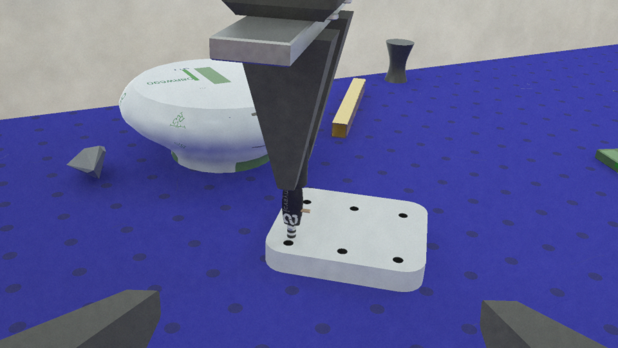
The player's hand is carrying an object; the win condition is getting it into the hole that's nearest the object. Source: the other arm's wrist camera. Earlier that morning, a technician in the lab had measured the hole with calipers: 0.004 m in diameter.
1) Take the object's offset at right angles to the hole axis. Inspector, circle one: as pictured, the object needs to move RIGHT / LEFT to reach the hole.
Left

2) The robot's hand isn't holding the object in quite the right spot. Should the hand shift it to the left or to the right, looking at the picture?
It should shift it to the left.

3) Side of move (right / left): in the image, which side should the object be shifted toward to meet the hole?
Left

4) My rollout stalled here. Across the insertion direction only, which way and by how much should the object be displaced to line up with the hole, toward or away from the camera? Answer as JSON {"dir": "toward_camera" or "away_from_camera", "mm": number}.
{"dir": "toward_camera", "mm": 2}
